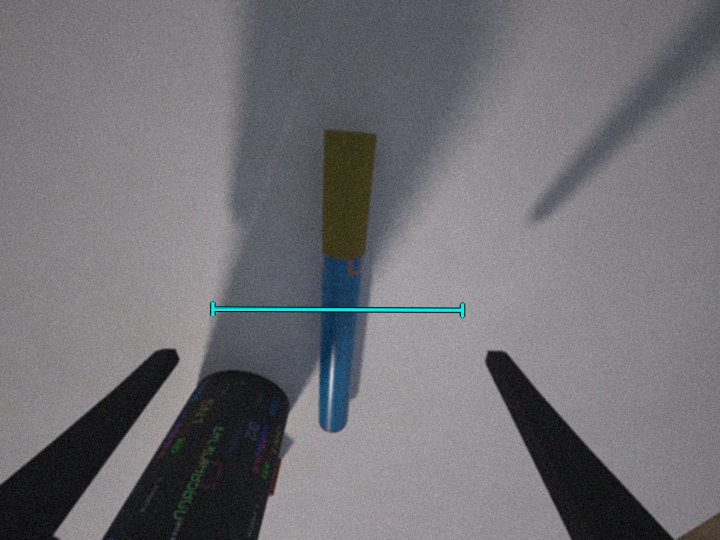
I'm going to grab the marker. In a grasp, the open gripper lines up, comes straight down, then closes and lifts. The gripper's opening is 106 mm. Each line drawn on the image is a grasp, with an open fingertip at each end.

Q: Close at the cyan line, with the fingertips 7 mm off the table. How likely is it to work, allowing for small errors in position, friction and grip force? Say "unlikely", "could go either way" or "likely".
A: likely
